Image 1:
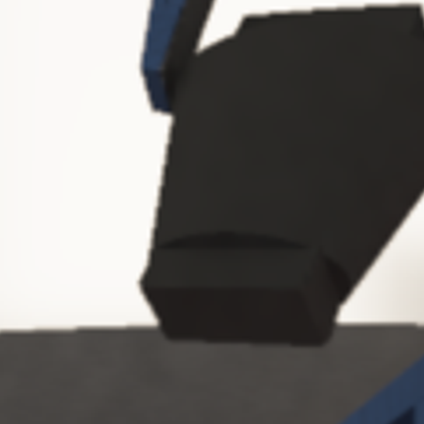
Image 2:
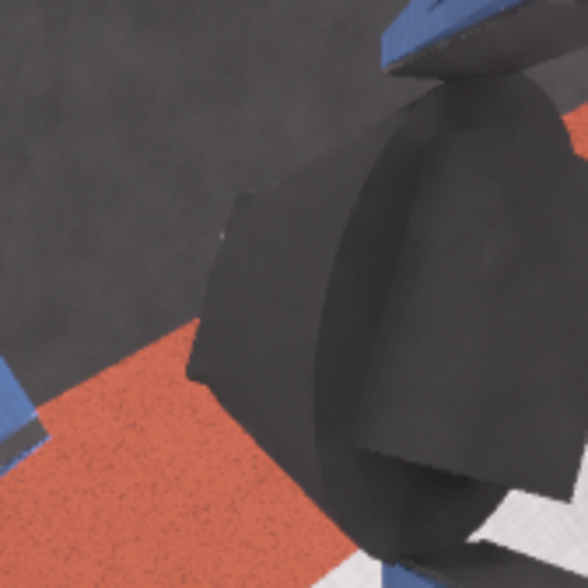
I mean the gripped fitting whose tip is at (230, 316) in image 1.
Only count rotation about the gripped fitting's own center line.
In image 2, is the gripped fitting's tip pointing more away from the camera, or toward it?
Away
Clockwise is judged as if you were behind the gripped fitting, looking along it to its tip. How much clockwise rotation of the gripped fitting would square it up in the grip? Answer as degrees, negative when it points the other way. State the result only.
-17
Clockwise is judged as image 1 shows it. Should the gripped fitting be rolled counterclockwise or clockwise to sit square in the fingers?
Clockwise
